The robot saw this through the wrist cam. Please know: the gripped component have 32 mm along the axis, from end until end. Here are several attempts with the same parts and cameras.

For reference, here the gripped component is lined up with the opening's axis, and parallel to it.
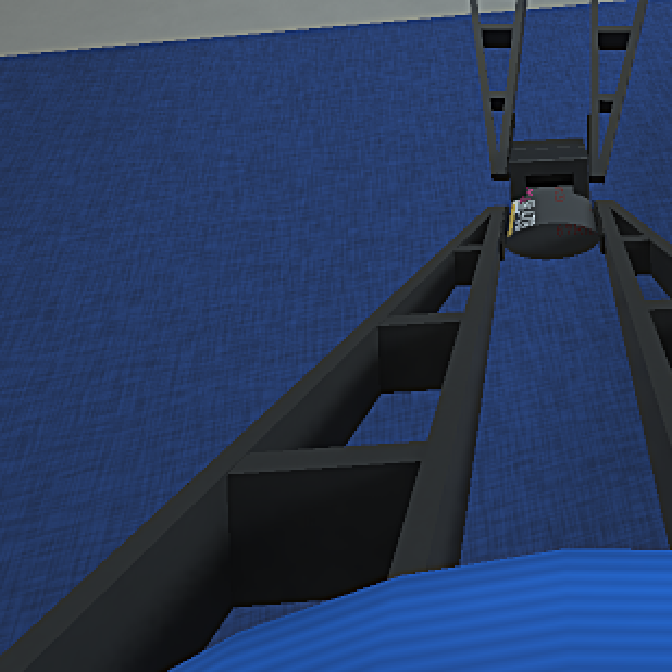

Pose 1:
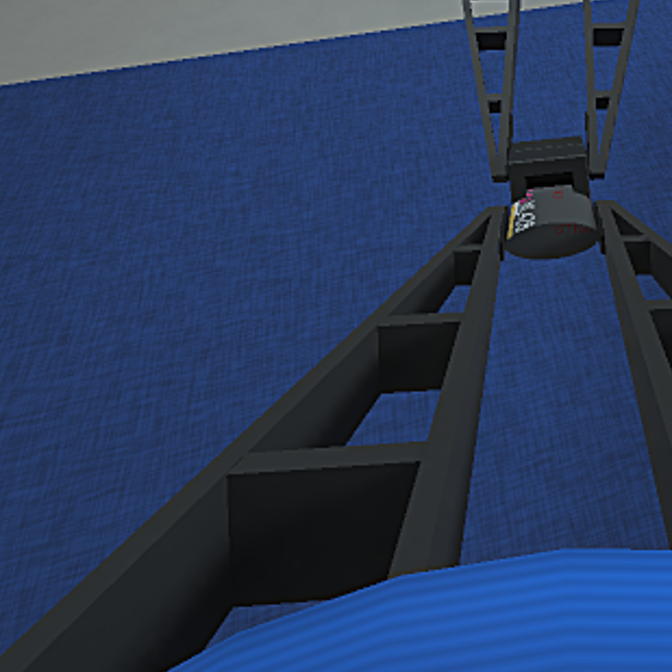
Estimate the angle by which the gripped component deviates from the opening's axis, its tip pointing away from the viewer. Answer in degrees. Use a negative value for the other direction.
0
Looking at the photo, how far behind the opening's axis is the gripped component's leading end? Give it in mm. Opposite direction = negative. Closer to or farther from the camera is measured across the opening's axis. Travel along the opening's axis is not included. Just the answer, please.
0.0
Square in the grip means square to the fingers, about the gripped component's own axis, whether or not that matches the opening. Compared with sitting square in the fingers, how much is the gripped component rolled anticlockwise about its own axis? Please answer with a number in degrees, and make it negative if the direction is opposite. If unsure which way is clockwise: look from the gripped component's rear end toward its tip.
3

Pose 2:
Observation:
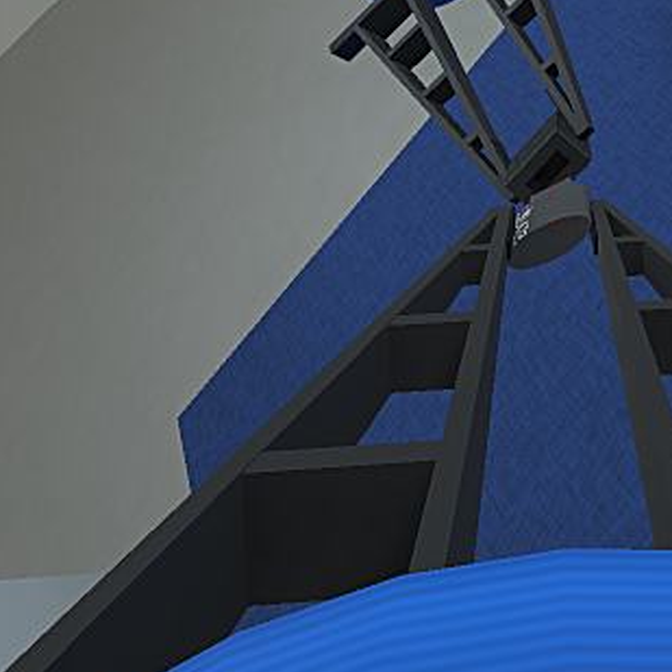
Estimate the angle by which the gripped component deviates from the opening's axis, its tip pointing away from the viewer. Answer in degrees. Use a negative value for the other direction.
1
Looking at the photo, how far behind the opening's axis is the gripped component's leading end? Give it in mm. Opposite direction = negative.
1.6
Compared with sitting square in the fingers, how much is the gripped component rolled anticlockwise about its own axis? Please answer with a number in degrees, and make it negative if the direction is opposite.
25
